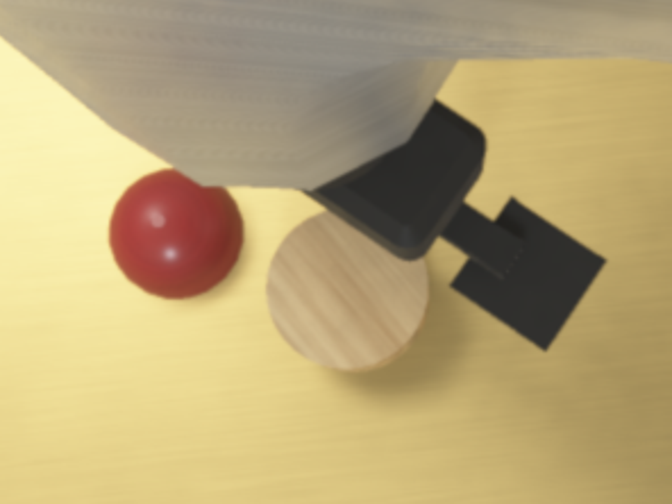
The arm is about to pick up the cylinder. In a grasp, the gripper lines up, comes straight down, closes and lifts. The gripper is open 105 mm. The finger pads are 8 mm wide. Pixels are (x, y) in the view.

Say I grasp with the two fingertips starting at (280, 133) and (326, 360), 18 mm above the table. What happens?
A finger hits the cylinder on the way in.
